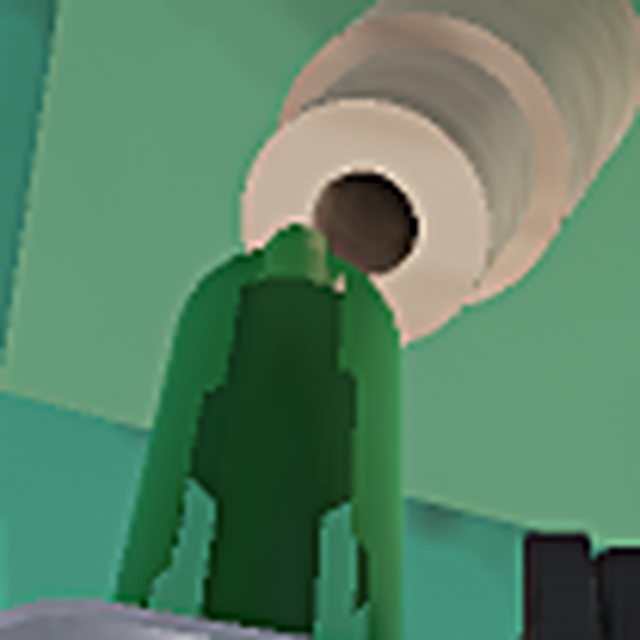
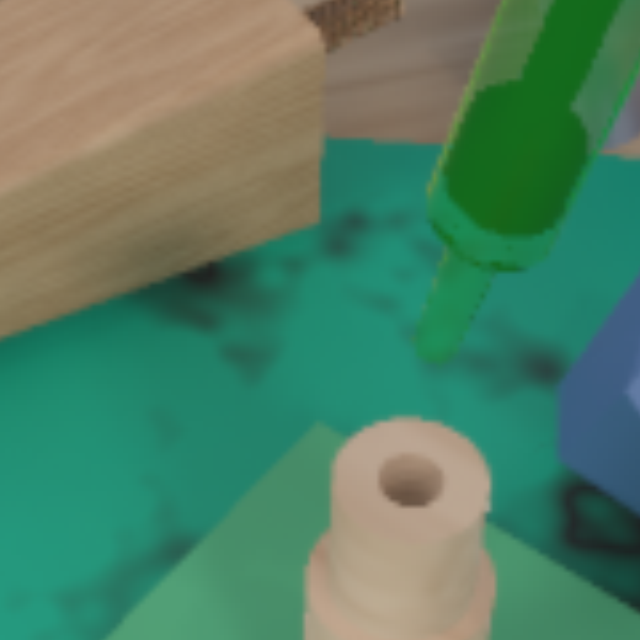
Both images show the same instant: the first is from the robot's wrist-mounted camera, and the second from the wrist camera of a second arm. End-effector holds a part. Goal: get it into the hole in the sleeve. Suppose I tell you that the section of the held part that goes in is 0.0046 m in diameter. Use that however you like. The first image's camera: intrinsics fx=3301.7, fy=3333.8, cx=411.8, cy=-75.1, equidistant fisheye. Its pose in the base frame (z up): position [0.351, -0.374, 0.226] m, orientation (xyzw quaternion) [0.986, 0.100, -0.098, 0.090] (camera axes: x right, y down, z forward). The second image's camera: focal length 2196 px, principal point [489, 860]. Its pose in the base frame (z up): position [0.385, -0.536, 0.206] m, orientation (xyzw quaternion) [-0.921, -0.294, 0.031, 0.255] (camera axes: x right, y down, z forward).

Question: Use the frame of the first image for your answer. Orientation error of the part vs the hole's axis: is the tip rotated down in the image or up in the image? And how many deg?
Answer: 0°
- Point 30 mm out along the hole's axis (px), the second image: [435, 235]
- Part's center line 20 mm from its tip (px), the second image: [502, 190]
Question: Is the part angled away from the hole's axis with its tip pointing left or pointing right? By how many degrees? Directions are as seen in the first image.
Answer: 12° left
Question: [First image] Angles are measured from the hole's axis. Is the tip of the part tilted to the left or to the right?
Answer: The tip is tilted to the left.
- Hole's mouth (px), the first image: [364, 224]
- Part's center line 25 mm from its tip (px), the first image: [281, 409]
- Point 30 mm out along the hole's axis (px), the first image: [221, 379]
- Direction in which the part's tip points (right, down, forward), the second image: [-0.29, 0.39, 0.88]
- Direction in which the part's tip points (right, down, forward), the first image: [0.00, -0.17, 0.99]
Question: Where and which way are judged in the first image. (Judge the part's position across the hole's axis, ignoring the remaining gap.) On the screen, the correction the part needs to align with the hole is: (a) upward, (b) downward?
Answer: (b) downward
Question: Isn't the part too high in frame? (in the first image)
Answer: Yes
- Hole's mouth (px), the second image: [411, 480]
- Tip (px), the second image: [434, 346]
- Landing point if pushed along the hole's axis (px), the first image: [366, 188]
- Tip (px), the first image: [298, 259]
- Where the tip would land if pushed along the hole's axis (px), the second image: [421, 464]
